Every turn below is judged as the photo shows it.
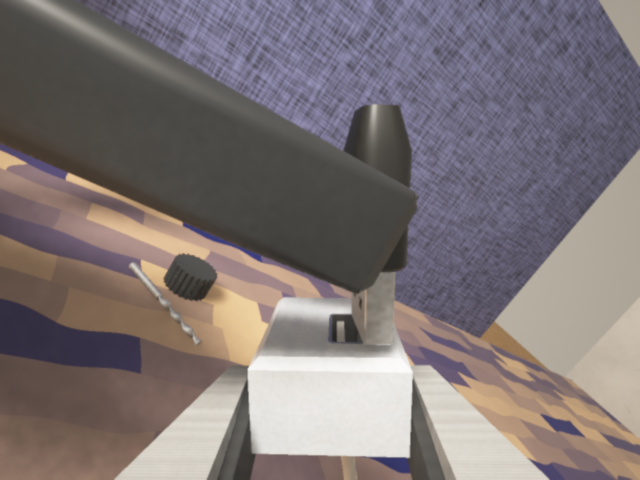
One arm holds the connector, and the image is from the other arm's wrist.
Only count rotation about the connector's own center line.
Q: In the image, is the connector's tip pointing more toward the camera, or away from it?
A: away
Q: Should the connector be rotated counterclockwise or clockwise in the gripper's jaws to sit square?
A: clockwise
